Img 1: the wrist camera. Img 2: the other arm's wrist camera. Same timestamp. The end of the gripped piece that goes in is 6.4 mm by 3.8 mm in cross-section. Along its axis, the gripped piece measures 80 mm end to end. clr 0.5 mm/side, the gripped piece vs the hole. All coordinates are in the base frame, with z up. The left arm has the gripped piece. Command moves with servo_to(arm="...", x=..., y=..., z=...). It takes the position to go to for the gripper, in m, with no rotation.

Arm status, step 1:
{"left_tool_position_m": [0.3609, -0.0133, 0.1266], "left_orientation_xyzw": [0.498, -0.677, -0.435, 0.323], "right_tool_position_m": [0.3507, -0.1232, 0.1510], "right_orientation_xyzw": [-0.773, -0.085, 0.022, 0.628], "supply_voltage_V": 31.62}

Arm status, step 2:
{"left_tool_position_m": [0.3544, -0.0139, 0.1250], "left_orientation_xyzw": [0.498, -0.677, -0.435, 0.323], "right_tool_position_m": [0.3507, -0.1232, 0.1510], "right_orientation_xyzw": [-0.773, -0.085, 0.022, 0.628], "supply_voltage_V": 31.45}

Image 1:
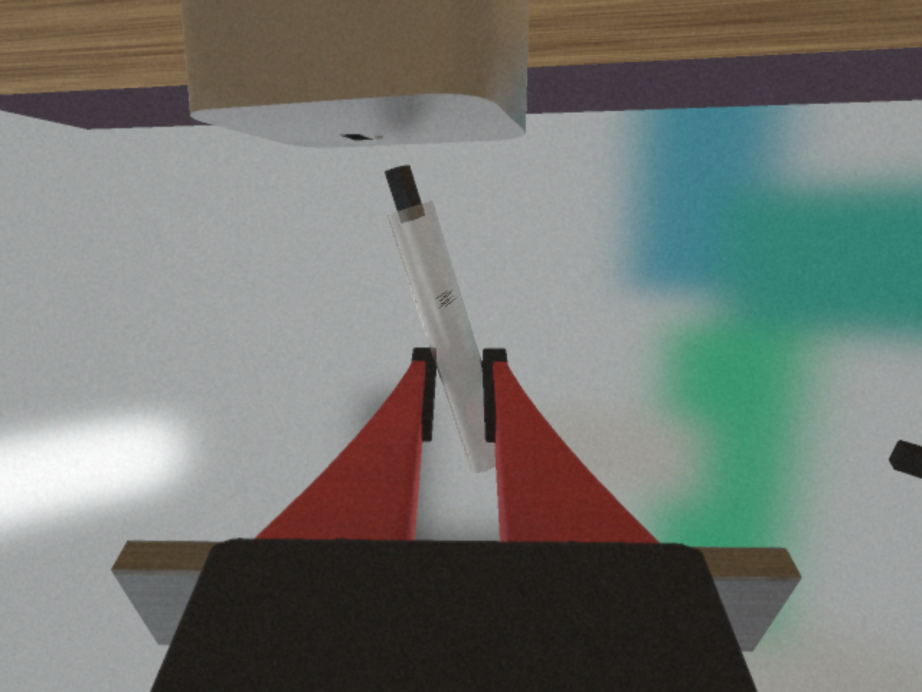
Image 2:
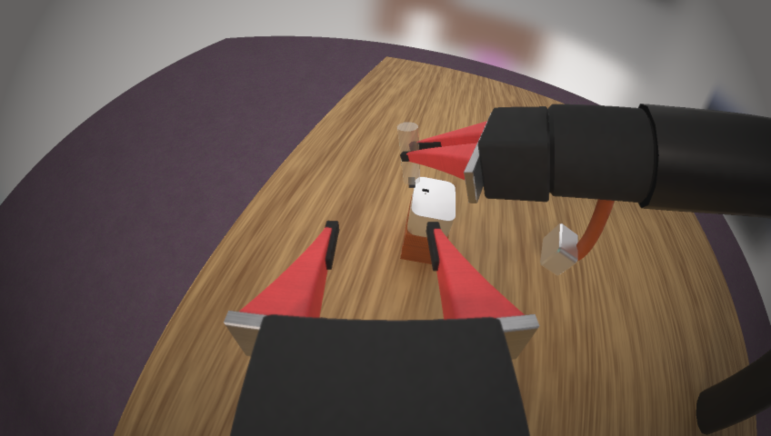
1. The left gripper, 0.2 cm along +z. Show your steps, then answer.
Now at [0.3544, -0.0139, 0.1250]
Move by [0.0000, 0.0000, 0.0020]
x: 0.3544 + 0.0000 = 0.3544
y: -0.0139 + 0.0000 = -0.0139
z: 0.1250 + 0.0020 = 0.1270
Final answer: servo_to(arm="left", x=0.3544, y=-0.0139, z=0.1270)
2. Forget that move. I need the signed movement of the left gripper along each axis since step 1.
[-0.0065, -0.0006, -0.0016]
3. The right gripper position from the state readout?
[0.3507, -0.1232, 0.1510]
